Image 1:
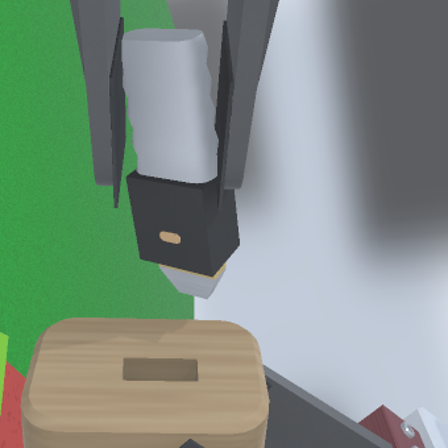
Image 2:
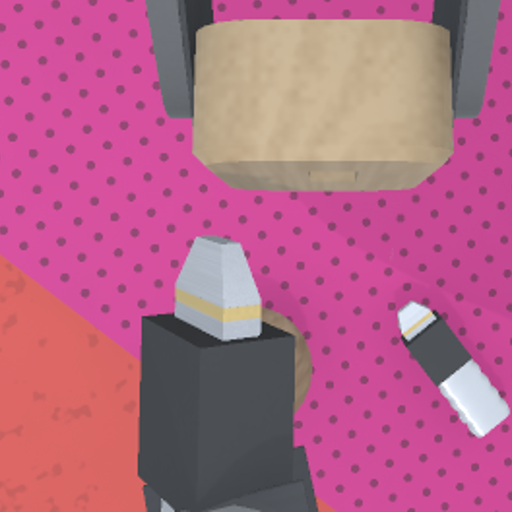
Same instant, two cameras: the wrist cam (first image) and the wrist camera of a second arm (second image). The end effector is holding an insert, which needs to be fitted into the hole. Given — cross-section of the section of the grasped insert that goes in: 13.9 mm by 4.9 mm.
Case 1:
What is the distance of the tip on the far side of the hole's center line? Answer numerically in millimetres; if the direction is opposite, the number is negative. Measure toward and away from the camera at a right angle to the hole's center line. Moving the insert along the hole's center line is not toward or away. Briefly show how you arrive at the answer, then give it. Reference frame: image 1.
Image 1: tip at (195, 292), hole at (160, 369)
Image 2: tip at (217, 239), hole at (333, 176)
Let g be the gap along the axis, d the offset away from image 1's camera, and s the offset to the right in image 1
s ≈ 6.6 mm
In image 1 it looks 16.0 mm out along the axis: 0.72 g + 0.69 d - 0.02 s = 16.0
In image 2 it looks -14.3 mm across the axis (right is positive): -1.0 d + 0.06 s = -14.3
Solving: g = 8.3 mm, d = 14.7 mm
So: 14.7
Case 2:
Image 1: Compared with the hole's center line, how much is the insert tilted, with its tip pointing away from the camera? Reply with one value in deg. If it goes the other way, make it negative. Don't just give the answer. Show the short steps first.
If it were straight, the insert would be seen about 53° from end-on
It's seen about 53° from end-on
Its rear end leans 53 - 53 = 0°
So: 0
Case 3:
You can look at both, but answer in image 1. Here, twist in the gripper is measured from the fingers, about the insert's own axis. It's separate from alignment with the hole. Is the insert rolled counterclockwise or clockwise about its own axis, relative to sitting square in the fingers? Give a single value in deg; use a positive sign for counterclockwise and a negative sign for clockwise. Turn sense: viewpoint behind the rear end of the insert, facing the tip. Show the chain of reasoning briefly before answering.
Across its tip, its midline runs from (182, 288) to (210, 296)
Square in the fingers, that would run from (179, 294) to (212, 290)
So it's rolled about 31° clockwise
So: -31
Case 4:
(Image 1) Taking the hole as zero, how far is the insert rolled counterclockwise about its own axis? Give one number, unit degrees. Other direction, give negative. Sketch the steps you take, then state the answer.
Across its tip, its midline runs from (182, 288) to (210, 296)
Matched to the hole, that would run from (179, 294) to (212, 290)
So it's rolled about 32° clockwise
So: -32
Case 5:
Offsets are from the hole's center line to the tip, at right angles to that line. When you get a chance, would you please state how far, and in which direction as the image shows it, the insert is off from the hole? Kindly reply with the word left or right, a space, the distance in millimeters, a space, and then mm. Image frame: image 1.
right 6.6 mm
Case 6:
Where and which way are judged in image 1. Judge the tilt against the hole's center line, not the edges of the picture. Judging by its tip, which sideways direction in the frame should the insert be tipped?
Left
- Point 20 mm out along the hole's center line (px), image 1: (163, 288)
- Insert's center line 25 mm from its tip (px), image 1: (181, 191)
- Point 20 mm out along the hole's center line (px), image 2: (333, 333)
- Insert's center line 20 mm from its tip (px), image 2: (214, 405)
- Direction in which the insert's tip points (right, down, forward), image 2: [0.02, -1.00, 0.06]
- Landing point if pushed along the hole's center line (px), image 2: (219, 171)
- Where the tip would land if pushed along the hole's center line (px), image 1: (193, 322)
